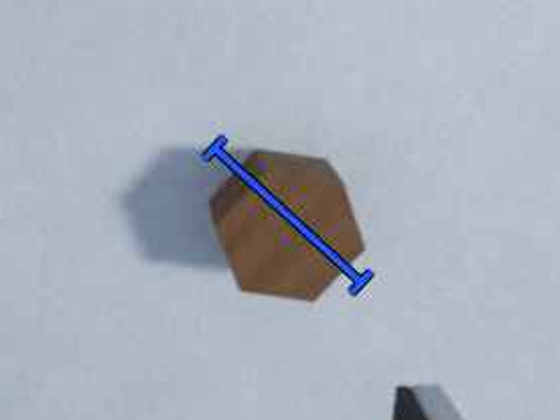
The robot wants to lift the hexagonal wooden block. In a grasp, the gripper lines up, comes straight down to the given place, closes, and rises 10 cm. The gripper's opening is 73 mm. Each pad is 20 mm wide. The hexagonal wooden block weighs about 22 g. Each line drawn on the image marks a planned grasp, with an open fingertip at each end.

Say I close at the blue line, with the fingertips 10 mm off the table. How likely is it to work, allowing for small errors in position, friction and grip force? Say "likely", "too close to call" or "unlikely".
likely
